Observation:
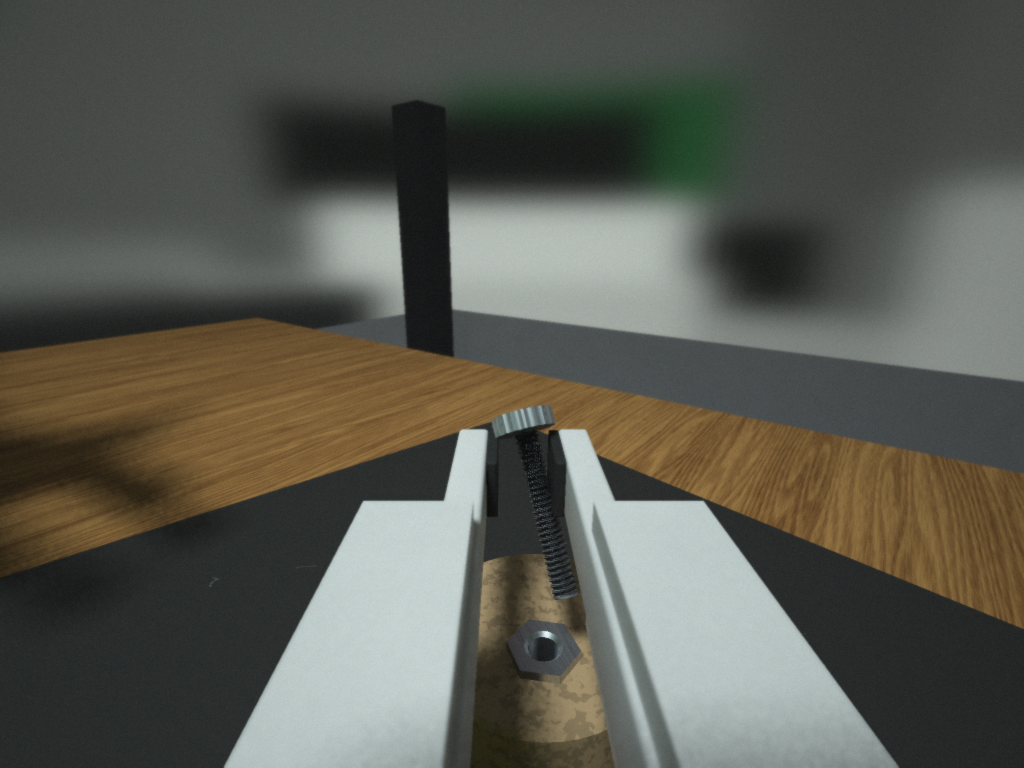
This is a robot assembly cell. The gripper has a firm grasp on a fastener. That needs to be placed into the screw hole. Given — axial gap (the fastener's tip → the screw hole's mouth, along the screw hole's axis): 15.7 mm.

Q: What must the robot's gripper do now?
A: Swing the fastener's rear end 17° right and 28° toward the camera, pivoting on its bottom. Move the fastener 5 mm left and 1 mm away from the camera. Then slide it straight in.
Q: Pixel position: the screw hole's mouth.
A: [543, 645]
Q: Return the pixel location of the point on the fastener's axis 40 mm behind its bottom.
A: [522, 419]
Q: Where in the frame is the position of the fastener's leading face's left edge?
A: [553, 599]
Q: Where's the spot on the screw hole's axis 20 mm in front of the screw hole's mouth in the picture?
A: [545, 573]
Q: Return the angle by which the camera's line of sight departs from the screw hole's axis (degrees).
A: 45°
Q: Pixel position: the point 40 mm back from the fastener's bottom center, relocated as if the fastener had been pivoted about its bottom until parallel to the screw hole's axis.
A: [574, 425]
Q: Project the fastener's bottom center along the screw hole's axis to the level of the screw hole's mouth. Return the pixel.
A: [563, 652]
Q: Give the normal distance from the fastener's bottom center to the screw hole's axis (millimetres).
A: 5 mm
